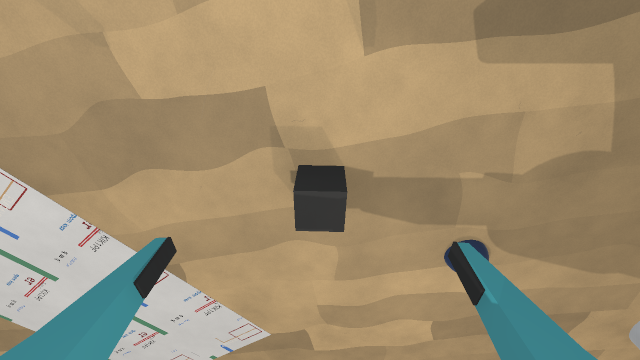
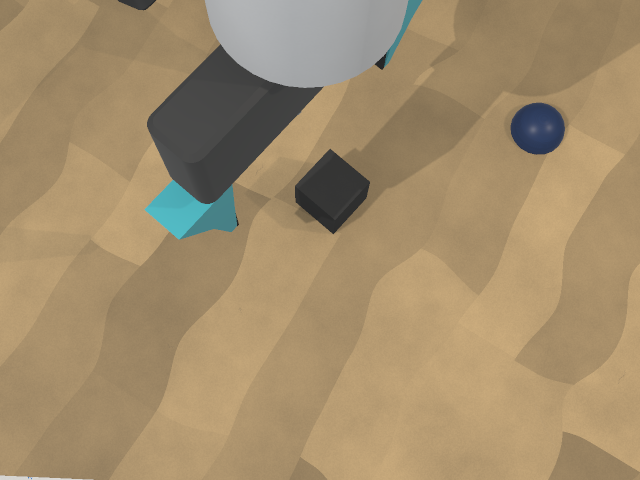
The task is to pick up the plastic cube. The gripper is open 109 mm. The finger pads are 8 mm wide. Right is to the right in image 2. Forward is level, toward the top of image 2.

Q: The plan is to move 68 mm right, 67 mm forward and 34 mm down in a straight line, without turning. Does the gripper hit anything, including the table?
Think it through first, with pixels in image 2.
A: Path of the gripper's tip: (306, 140) to (428, 53)
Height above the table: 71 mm to 36 mm
Nothing is in the way.
Answer: No.
